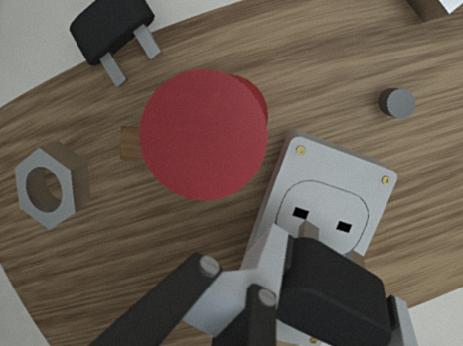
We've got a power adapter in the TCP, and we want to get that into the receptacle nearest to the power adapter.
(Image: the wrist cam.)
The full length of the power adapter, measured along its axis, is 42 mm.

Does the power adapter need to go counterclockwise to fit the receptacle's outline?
Yes

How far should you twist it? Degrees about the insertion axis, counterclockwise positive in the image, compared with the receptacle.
+16

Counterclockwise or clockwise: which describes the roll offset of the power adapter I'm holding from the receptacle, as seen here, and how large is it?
Clockwise, 16°.

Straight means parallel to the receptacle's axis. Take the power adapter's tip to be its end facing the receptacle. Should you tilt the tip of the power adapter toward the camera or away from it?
away

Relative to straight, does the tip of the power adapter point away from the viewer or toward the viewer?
toward

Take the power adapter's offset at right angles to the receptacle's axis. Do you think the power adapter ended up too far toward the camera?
Yes

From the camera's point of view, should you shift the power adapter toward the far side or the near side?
The far side

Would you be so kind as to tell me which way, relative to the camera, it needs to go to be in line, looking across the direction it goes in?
Away from the camera

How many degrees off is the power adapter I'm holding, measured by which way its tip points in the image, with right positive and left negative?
13°

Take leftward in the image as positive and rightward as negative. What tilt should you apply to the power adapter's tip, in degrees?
13°
